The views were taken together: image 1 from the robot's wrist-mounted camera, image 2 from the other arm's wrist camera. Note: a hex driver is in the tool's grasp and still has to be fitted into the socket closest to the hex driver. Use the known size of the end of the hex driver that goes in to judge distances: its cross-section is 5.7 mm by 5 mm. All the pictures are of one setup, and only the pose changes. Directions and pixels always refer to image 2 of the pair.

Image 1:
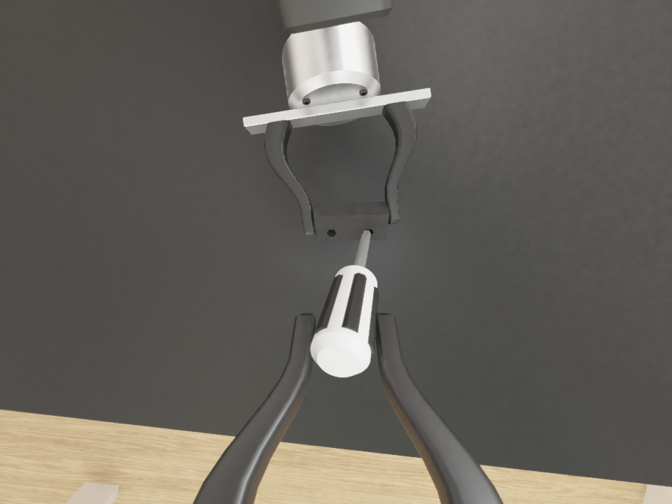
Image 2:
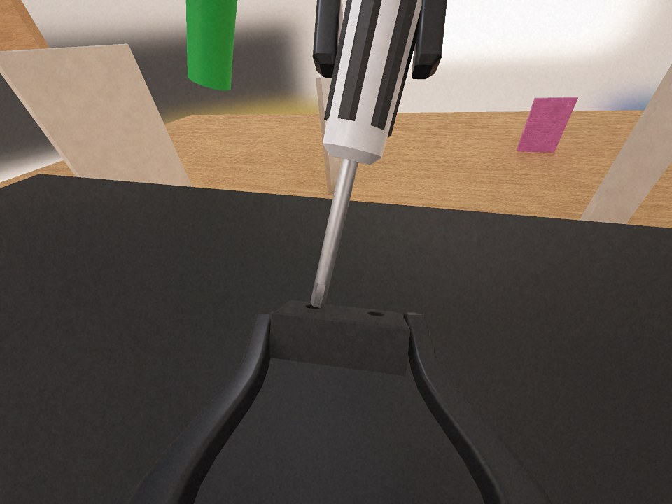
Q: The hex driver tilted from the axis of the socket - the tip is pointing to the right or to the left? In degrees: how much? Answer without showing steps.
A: left, 7 degrees

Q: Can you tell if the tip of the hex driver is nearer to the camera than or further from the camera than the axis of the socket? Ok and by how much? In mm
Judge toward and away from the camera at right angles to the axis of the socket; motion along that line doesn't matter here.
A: 0 mm

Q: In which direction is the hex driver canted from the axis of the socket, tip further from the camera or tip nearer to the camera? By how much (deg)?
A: further, 16 degrees

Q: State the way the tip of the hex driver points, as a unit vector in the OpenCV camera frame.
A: [-0.22, 0.93, 0.29]

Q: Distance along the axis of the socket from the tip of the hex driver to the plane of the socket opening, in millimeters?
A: 1 mm

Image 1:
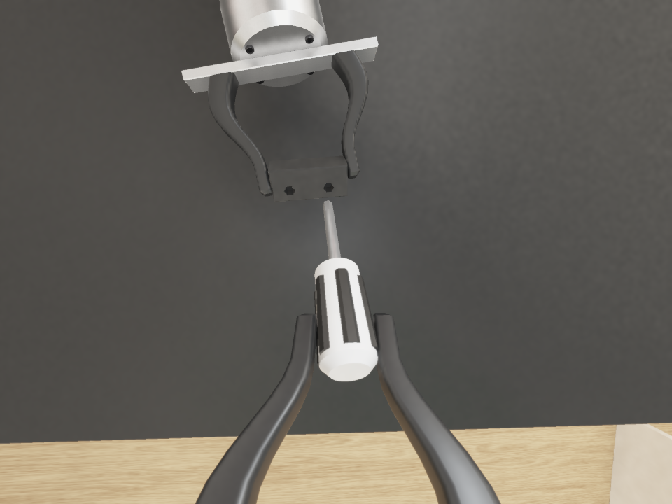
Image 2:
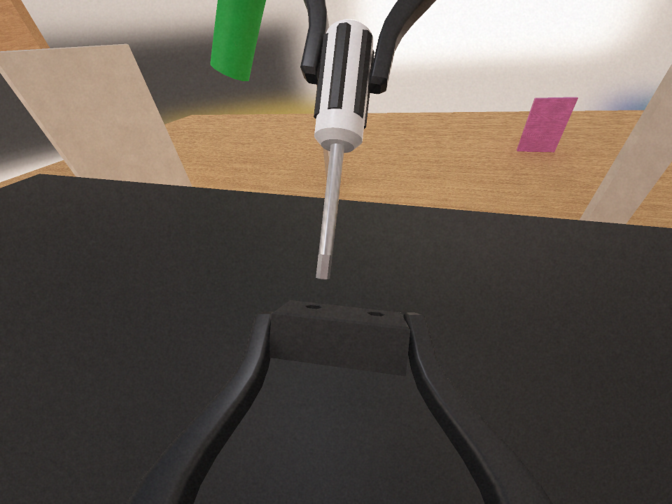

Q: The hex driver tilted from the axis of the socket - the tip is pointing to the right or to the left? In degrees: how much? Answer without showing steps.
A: left, 2 degrees

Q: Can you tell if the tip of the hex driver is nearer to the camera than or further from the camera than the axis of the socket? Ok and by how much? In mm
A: further, 5 mm

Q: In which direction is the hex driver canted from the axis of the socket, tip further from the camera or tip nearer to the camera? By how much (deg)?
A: nearer, 2 degrees

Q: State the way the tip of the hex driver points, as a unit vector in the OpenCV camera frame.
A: [-0.11, 0.99, 0.00]

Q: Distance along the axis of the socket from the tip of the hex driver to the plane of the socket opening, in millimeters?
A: 10 mm

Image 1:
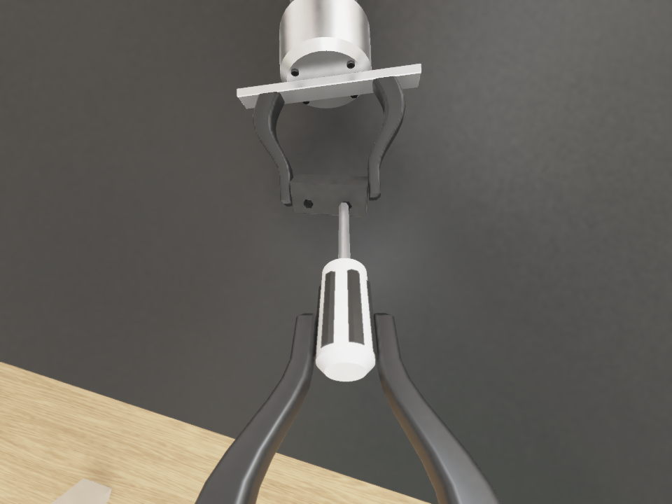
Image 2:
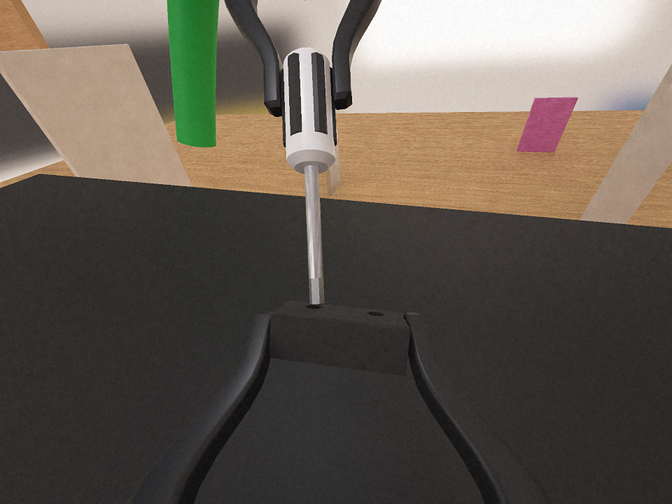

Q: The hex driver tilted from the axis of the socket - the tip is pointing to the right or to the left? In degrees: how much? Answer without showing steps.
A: right, 7 degrees

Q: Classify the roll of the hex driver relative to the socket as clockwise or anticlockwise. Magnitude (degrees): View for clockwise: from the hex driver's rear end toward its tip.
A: 0 degrees

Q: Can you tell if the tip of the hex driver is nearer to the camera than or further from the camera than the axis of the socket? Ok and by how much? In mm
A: nearer, 1 mm

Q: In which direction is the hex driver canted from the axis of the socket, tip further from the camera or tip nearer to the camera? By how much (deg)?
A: nearer, 8 degrees

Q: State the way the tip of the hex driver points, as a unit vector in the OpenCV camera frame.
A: [0.05, 0.99, -0.09]

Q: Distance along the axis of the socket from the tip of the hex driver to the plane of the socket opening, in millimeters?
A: 1 mm

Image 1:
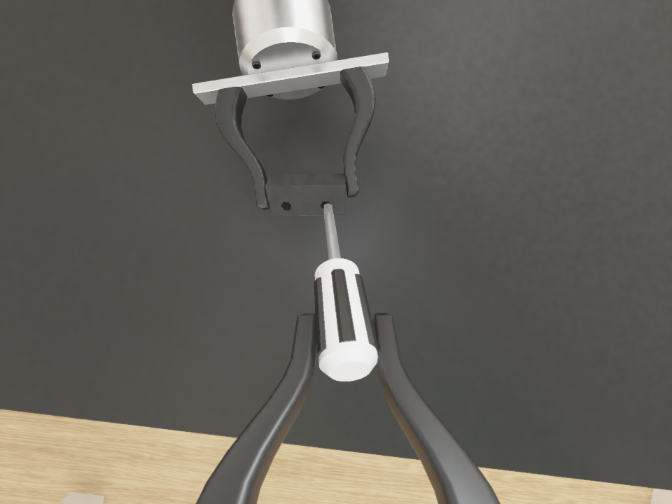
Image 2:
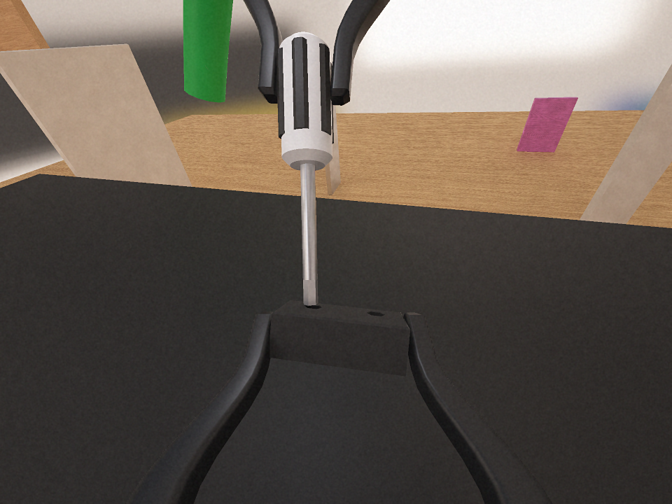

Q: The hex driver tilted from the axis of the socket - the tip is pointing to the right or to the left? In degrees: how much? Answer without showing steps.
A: right, 6 degrees

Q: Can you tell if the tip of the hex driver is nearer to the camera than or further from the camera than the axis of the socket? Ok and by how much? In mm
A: further, 1 mm

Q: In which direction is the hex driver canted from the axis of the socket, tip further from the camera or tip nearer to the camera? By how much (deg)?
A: nearer, 2 degrees

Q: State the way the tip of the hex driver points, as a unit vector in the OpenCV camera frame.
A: [0.02, 1.00, 0.01]

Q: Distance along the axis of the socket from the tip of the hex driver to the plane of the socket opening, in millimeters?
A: 0 mm

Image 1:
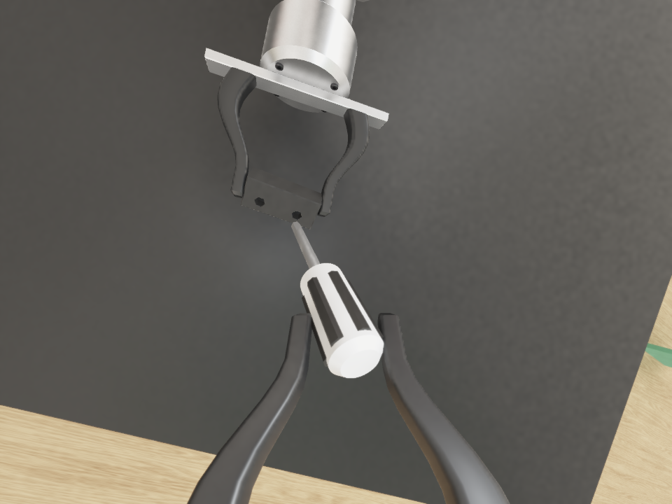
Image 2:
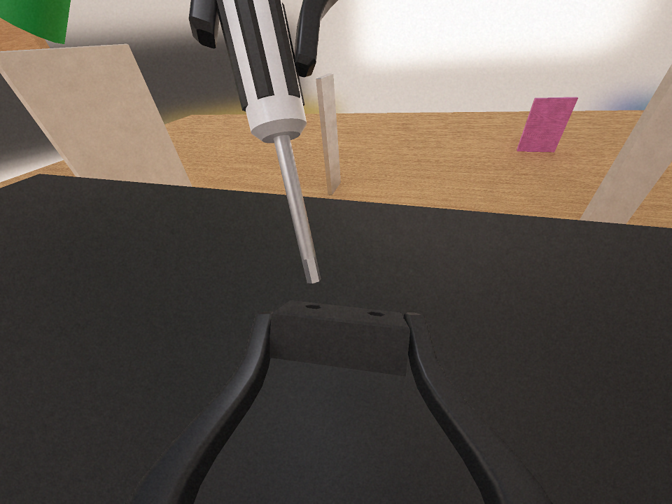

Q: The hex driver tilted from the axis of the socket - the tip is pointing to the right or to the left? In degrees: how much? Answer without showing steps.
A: right, 17 degrees

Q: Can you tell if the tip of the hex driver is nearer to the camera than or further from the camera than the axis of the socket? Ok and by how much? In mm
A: further, 2 mm

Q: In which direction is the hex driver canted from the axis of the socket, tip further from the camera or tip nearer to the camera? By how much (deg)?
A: further, 8 degrees

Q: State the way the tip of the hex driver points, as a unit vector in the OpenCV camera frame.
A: [0.20, 0.96, 0.19]

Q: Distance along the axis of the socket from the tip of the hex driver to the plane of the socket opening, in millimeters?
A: 9 mm
